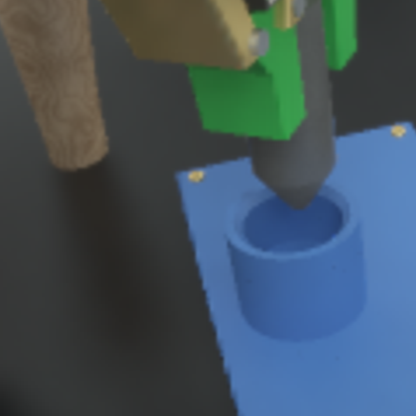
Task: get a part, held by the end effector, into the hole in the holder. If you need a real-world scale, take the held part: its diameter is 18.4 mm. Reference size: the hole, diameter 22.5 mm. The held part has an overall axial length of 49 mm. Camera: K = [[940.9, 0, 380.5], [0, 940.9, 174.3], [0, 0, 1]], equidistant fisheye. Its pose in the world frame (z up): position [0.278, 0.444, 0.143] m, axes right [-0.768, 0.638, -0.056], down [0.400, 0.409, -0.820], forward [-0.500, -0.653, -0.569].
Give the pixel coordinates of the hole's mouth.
[291, 215]
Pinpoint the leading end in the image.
[299, 203]
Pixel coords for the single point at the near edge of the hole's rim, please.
[295, 247]
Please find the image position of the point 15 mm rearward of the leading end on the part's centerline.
[292, 146]
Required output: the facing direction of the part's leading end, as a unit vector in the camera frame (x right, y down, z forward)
[0.06, 0.82, 0.57]
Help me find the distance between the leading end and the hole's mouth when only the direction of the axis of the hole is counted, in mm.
2.5 mm
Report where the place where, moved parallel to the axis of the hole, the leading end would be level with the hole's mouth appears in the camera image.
[300, 212]
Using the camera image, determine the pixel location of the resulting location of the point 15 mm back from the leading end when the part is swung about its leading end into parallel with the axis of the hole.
[292, 146]
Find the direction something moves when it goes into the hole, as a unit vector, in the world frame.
[0.00, 0.00, -1.00]
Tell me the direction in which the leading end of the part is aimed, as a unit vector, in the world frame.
[0.00, 0.00, -1.00]
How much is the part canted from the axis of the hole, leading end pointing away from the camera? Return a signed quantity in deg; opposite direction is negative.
0
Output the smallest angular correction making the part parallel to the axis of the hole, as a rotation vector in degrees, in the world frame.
[0, 0, 0]
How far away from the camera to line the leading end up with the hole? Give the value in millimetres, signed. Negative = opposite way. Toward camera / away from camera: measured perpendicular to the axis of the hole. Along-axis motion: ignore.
-0.6
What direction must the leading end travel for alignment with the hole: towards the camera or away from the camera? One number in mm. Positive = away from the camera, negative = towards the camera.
-0.6
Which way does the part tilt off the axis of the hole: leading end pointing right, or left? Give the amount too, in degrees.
0°
